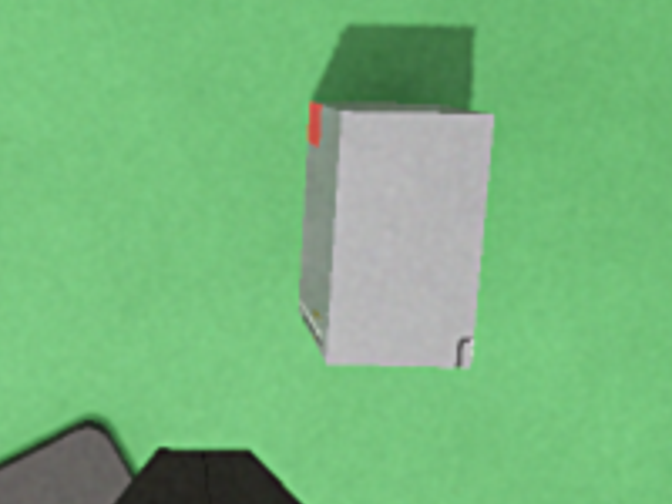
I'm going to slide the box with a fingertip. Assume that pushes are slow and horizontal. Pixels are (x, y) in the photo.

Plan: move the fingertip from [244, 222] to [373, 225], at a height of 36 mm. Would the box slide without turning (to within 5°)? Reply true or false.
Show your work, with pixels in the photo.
In the photo, it goes mostly right.
The center of mass is at [384, 224]. Projected to the push's height, it's at [388, 228].
The push's line passes through the center of mass.
Pushing right, through the center of mass, slides it with almost no turn.
Answer: true
